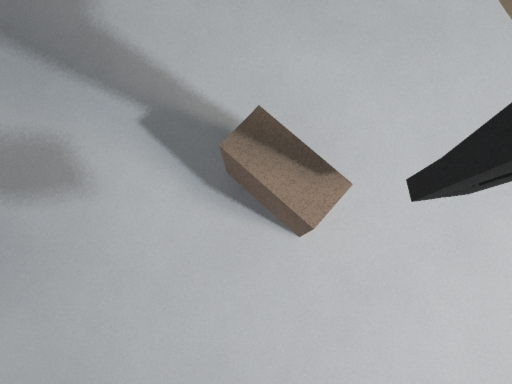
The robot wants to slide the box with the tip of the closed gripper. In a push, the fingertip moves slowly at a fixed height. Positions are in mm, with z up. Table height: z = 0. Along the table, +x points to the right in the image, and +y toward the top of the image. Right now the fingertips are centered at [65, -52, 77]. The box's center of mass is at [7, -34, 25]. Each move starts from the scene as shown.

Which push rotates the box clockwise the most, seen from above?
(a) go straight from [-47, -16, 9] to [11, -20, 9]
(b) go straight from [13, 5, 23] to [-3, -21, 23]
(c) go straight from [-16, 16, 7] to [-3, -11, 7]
(a)

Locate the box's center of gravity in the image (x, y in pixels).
[281, 177]

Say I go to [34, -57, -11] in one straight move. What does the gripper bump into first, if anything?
The box
